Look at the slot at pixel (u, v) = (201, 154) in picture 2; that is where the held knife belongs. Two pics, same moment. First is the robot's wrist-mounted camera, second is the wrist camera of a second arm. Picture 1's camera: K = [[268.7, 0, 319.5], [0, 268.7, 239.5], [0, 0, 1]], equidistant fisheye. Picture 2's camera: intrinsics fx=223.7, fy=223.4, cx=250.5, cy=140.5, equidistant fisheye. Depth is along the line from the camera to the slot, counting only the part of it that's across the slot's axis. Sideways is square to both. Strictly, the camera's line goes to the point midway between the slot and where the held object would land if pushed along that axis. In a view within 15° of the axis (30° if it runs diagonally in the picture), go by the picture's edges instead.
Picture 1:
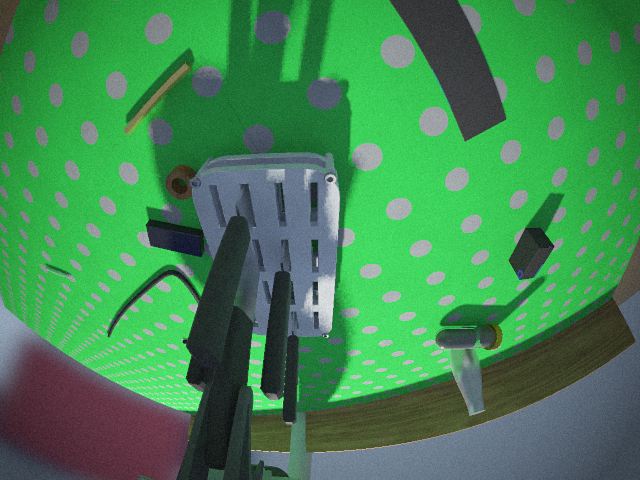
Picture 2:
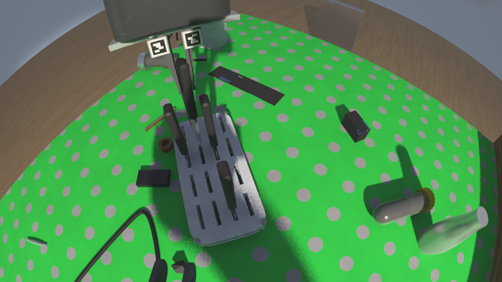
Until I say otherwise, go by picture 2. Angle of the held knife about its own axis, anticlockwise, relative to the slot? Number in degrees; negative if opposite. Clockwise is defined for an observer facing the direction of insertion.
14
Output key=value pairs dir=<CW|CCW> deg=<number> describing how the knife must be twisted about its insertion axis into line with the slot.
dir=CW deg=14
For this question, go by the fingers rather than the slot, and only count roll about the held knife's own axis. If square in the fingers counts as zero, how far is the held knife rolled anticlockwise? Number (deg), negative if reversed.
14
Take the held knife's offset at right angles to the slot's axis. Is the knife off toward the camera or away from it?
away
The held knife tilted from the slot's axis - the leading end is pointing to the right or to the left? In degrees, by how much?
left, 3°
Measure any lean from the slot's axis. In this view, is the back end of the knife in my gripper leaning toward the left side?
No
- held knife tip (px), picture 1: (251, 249)
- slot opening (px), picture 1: (258, 256)
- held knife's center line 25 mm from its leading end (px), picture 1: (245, 283)
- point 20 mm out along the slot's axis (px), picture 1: (253, 280)
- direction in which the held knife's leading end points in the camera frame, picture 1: [-0.05, -0.67, 0.74]
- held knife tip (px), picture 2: (197, 139)
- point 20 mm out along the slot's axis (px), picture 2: (198, 145)
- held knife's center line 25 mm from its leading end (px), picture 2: (194, 126)
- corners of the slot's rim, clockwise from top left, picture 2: (197, 145), (201, 144), (205, 163), (202, 164)
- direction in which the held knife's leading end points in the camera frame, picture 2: [-0.05, 0.59, 0.80]
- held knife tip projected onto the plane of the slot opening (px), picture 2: (199, 143)
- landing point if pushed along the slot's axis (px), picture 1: (254, 237)
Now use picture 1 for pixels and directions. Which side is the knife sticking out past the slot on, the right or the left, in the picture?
left
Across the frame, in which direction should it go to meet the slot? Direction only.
right
